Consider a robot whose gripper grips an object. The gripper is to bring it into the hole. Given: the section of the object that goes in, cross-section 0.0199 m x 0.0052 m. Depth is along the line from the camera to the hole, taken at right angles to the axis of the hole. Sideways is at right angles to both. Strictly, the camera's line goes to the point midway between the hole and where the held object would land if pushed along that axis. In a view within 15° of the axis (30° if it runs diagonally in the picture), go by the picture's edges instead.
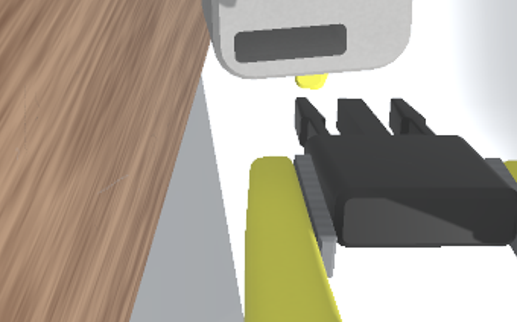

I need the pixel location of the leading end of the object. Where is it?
(348, 112)
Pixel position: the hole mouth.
(290, 43)
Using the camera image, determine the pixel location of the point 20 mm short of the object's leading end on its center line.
(379, 153)
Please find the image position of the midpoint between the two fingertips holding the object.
(394, 173)
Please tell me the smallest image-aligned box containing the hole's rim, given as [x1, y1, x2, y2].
[233, 23, 346, 63]
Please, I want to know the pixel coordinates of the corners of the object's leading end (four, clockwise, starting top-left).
(295, 97), (402, 97), (400, 127), (293, 126)
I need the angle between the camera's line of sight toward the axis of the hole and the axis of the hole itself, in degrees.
25
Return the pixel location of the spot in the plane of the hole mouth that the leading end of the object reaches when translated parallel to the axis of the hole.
(317, 52)
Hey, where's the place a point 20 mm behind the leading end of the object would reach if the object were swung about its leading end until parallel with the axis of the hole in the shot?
(378, 171)
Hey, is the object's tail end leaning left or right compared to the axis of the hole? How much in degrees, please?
4 deg right
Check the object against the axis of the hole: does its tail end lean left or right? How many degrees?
4 deg right
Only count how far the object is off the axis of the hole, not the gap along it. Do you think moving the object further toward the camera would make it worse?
No
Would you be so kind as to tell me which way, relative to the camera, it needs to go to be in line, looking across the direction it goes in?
Toward the camera
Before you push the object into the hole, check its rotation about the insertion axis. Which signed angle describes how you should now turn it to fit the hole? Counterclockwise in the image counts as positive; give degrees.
+5°
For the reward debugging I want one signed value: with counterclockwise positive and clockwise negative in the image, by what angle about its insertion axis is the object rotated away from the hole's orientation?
-5°
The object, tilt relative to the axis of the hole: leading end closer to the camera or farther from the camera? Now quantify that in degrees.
7 deg farther
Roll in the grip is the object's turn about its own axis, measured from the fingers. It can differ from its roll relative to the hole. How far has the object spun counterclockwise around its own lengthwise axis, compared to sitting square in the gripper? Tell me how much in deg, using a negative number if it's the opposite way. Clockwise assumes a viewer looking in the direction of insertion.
0
